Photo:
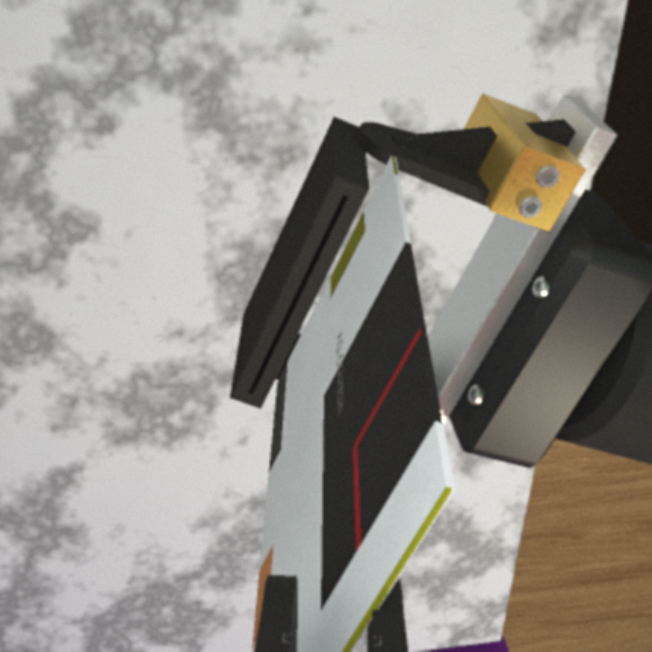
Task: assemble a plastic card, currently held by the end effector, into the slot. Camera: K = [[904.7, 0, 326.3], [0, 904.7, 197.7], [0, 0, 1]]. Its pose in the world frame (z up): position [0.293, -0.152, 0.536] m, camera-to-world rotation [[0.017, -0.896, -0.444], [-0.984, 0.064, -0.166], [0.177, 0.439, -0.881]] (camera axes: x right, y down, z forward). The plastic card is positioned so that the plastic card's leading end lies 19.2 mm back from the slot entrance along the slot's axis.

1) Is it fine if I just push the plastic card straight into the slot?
No. Move the plastic card 7.5 mm to the left and 16.8 mm further from the camera. Then guide it straight in.
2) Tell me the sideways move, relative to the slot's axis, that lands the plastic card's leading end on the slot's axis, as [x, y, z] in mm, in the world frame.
[-16.7, 7.7, -0.7]
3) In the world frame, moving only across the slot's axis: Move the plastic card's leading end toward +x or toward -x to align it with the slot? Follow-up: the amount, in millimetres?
16.7 mm -x
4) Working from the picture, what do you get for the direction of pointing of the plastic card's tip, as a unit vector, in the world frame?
[-0.04, -0.18, -0.98]
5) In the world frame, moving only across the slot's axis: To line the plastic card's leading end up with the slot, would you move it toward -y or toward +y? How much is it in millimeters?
7.7 mm +y
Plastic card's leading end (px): (333, 276)
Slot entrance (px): (295, 299)
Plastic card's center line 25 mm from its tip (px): (333, 348)
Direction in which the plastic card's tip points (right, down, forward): [0.01, -0.41, 0.91]
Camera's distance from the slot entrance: 19.9 cm
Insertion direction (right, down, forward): [0.00, -0.41, 0.91]
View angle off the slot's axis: 30.6°
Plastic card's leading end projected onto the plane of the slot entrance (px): (332, 231)
